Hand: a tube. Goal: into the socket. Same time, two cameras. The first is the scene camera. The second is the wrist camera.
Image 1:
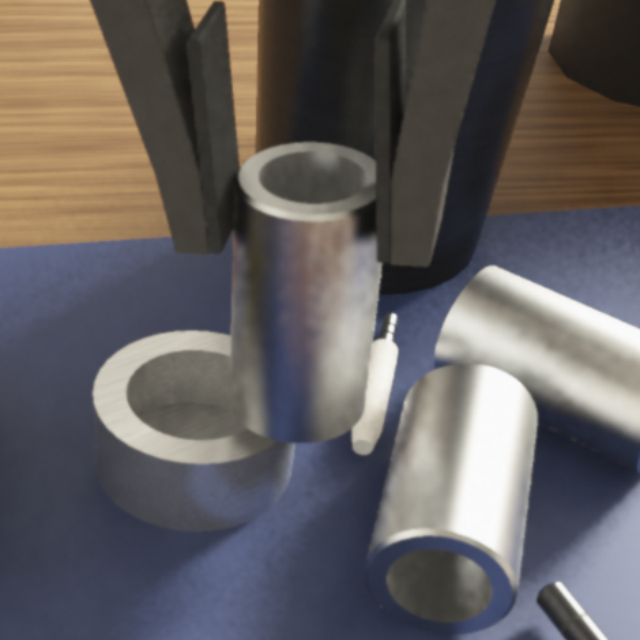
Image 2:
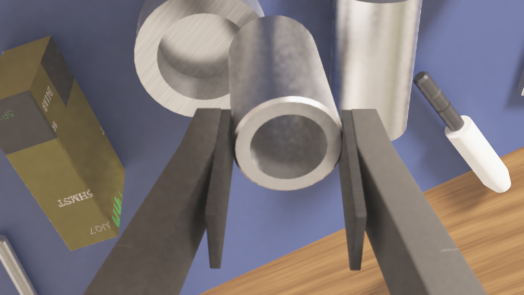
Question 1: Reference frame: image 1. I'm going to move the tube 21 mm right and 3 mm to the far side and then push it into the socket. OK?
Not yet. That move goes the wrong way. Swing the tube's tail end 3 deg right, pivoting on its leading end. Move the tube 21 mm left and 3 mm to the far side. Then guide it straight in.
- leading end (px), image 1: (297, 399)
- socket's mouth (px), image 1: (196, 393)
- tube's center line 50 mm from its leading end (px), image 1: (311, 184)
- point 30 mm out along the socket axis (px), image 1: (204, 275)
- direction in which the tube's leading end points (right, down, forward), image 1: [0.04, 0.75, 0.66]
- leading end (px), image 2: (272, 57)
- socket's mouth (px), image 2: (204, 58)
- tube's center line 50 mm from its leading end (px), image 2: (288, 144)
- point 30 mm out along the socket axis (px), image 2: (209, 105)
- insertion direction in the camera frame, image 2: [-0.12, -0.56, 0.82]
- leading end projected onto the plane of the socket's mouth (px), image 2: (271, 52)
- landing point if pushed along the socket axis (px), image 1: (295, 412)

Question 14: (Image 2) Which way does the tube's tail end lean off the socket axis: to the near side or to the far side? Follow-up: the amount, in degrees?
near side, 1 deg

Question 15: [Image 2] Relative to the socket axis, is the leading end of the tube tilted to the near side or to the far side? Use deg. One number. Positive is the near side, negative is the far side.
-1
